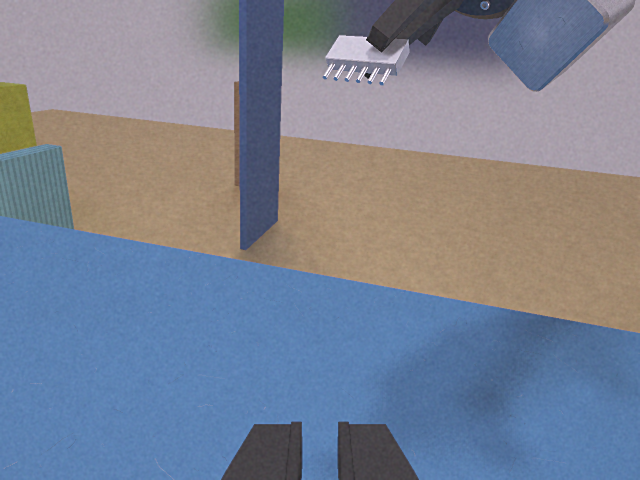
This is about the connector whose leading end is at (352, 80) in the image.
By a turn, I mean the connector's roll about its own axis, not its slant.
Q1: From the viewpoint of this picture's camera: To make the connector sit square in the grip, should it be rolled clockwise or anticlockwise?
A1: Clockwise
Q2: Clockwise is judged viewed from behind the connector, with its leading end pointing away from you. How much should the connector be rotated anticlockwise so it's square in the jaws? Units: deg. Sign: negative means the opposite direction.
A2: 29
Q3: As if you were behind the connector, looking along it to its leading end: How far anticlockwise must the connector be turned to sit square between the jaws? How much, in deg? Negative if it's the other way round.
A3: 29
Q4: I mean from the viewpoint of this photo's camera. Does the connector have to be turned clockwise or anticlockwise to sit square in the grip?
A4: Clockwise
